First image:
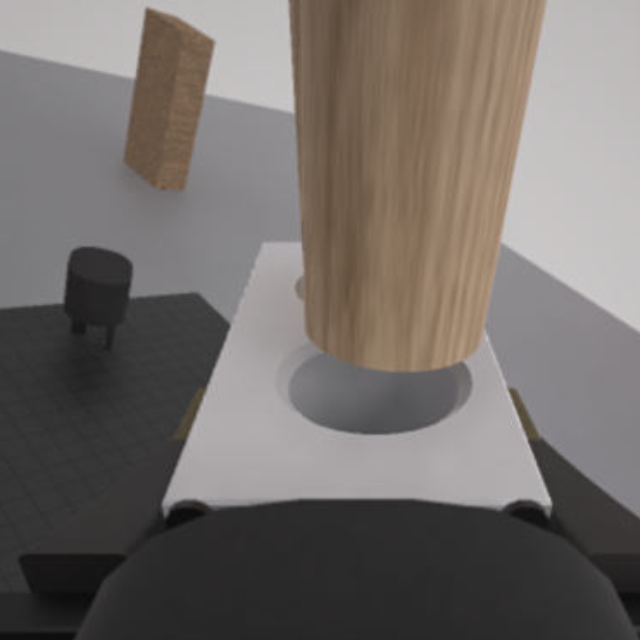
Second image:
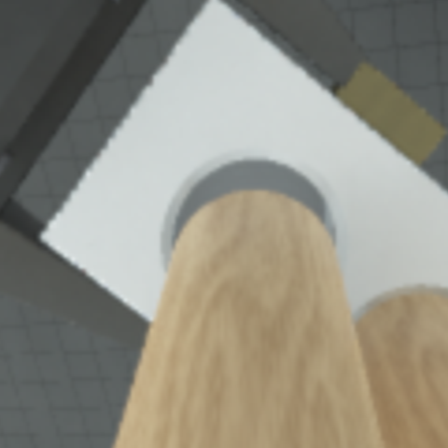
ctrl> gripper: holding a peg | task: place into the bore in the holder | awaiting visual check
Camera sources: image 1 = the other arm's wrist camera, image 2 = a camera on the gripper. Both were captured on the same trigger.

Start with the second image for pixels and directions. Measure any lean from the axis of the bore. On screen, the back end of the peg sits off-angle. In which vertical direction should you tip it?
Up
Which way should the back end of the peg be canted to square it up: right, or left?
It should be canted right.
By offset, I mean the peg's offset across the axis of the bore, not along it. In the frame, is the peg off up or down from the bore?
down
